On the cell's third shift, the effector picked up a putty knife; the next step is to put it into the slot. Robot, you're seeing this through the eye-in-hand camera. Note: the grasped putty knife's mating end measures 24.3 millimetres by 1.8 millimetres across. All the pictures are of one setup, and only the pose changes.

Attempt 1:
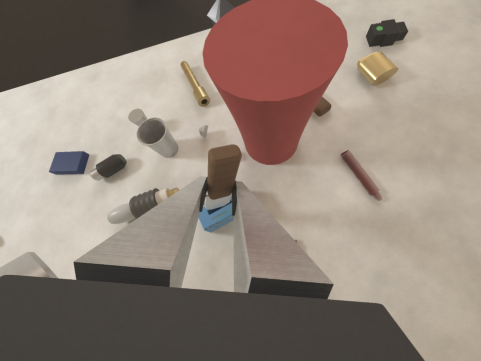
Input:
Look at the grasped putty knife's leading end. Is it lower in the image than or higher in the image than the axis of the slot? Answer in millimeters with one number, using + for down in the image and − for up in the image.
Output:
+3
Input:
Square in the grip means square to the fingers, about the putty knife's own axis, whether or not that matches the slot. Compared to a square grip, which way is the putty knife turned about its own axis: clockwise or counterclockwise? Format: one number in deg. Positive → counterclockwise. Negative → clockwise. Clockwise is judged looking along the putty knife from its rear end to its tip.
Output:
+24
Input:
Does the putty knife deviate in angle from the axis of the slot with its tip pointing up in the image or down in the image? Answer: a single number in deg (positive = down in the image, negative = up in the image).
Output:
+8
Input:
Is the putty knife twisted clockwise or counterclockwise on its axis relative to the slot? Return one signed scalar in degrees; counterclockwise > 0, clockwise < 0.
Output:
-8
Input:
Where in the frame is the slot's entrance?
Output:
[219, 206]

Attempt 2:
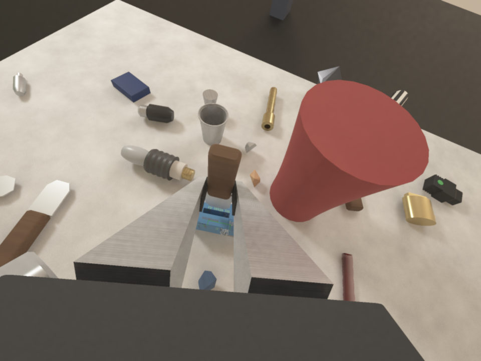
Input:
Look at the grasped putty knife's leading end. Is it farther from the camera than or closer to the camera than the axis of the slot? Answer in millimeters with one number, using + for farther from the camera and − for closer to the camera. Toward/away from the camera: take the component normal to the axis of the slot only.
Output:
+3
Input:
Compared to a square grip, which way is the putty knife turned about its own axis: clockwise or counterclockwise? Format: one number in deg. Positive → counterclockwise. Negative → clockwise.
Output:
-7
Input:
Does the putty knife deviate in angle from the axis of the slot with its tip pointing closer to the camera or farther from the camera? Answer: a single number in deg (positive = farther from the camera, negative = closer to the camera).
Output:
0
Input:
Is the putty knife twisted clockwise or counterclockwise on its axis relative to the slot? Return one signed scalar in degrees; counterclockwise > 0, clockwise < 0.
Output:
-2
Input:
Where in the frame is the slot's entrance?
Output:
[216, 212]
